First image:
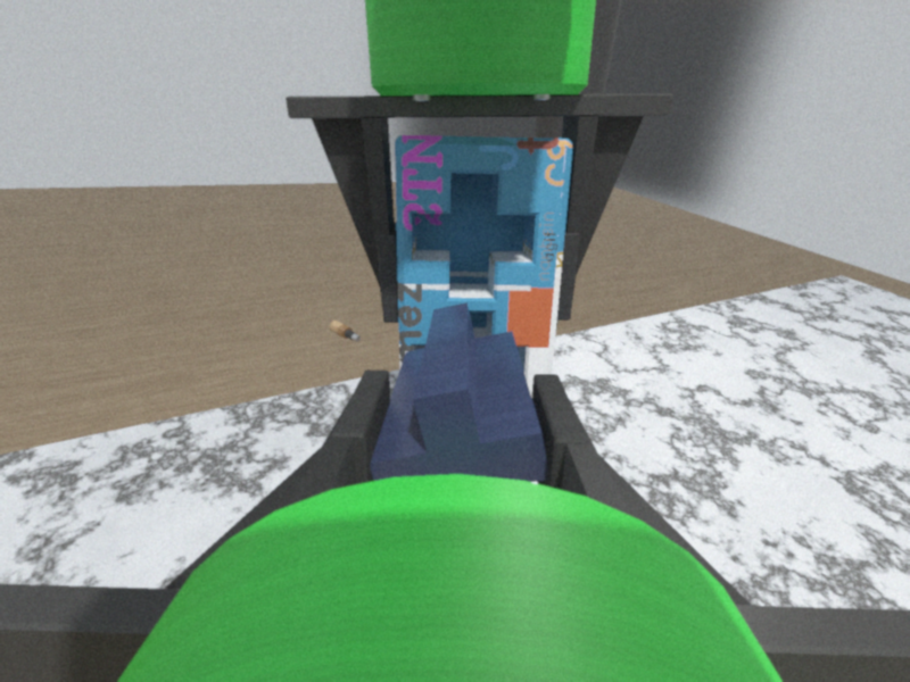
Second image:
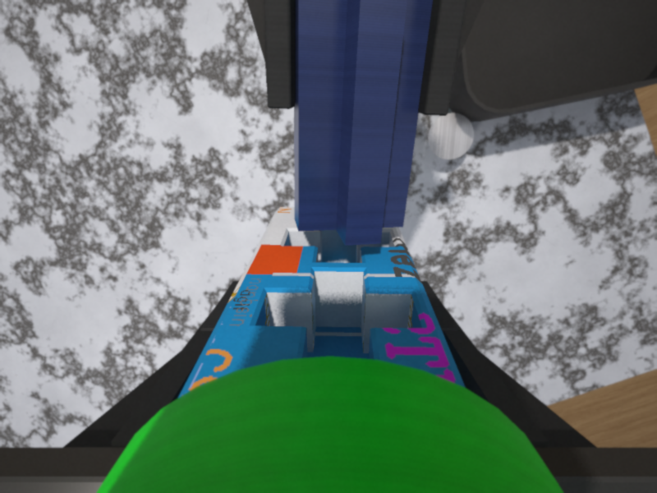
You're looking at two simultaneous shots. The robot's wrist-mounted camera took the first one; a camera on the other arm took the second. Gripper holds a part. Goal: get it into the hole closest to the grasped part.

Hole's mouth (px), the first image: (469, 367)
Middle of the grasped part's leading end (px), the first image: (462, 356)
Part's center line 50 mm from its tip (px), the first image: (460, 435)
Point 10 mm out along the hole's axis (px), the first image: (470, 378)
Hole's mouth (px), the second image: (339, 236)
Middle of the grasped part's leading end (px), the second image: (348, 223)
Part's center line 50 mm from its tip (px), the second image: (359, 56)
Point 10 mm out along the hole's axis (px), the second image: (339, 211)
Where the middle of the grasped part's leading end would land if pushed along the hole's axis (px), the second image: (347, 244)
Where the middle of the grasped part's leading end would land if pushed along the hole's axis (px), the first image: (461, 348)
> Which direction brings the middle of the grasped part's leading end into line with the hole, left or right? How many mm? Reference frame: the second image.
Left, 3.1 mm
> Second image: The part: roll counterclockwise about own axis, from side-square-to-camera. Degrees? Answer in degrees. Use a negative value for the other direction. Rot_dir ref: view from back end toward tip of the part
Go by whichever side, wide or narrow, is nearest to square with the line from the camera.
16
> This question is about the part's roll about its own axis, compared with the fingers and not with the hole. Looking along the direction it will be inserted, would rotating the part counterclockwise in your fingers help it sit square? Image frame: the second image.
No
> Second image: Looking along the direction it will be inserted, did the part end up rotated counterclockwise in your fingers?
Yes
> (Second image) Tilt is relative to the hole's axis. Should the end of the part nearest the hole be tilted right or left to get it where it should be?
right
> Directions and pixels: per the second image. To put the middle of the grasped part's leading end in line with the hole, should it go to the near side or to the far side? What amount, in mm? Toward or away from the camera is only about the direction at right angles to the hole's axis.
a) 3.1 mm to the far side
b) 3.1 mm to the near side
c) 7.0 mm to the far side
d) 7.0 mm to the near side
c
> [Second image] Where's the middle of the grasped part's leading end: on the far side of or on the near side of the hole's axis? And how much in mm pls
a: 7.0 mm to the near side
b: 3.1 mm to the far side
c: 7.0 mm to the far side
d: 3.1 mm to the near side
a
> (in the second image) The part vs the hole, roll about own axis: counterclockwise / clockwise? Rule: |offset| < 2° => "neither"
Counterclockwise
